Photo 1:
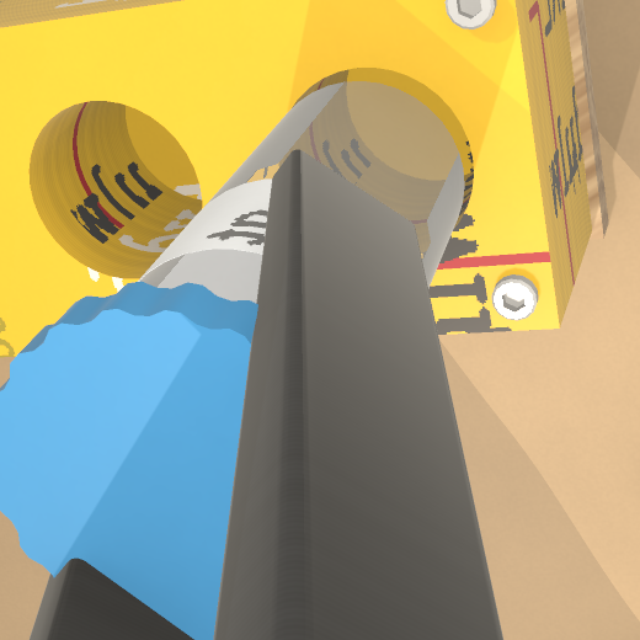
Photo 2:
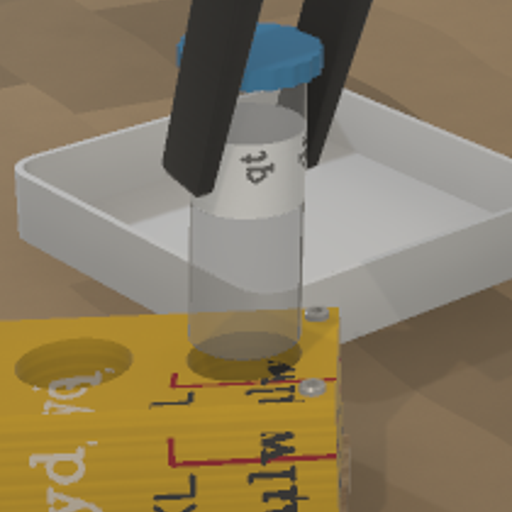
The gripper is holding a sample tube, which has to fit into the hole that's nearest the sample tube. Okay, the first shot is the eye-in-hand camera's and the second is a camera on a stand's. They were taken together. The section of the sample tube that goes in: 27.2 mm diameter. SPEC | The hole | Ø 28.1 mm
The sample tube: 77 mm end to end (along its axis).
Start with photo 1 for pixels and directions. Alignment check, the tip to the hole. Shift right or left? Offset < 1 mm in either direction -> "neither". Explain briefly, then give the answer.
Tip at [365, 177], hole at [374, 167]
Gap along the axis ≈ 4.9 mm
Pushed straight in, it lands at [375, 165]
Its miss has a component of 1.2 px right
Scale that way ≈ 7.0 px/mm
Offset = 1.2 / 7.0 = 0.2 mm
=> neither
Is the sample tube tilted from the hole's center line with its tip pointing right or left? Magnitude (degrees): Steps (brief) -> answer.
Tip at [365, 177]
50 mm back along its center line: [261, 344]
If it were straight, that would be at [235, 340]
The difference has a component of 25.9 px right
At about 9.26 px/mm, that's 25.9 / 9.26 = 2.8 mm
Its back end leans asin(2.8 / 50) = 3° that way, so its tip points left
=> 3 degrees left
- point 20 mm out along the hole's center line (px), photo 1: [332, 219]
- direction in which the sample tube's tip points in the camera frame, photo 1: [0.23, -0.45, 0.86]
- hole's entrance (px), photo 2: [244, 355]
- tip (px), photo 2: [244, 337]
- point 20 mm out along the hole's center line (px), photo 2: [241, 282]
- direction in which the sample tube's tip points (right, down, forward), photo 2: [-0.09, 0.95, 0.31]
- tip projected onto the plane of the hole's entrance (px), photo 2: [245, 355]
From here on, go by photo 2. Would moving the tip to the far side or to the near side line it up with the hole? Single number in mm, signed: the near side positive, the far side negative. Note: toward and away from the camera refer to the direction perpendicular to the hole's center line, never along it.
0.2
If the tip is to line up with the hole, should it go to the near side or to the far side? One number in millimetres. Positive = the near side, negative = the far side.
0.2
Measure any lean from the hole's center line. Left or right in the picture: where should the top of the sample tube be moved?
Left
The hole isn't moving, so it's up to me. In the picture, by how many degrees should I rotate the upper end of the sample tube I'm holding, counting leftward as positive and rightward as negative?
3°
